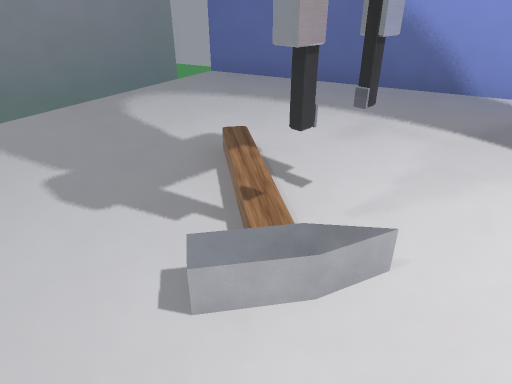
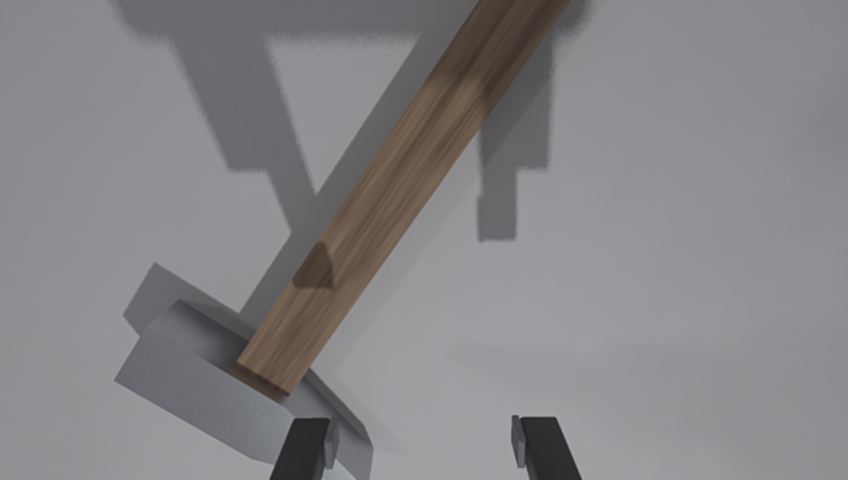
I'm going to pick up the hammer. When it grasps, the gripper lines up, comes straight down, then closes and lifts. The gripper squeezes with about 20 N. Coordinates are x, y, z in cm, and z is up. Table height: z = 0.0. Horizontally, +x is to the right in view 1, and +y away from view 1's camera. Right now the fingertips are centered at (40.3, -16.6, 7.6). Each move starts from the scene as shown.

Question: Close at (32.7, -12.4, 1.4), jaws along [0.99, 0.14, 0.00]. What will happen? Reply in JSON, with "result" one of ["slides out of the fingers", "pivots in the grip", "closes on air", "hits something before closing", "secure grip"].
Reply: {"result": "hits something before closing"}

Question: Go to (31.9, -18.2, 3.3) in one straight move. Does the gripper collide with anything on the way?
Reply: No

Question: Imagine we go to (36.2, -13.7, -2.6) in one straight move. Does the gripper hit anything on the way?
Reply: Yes.
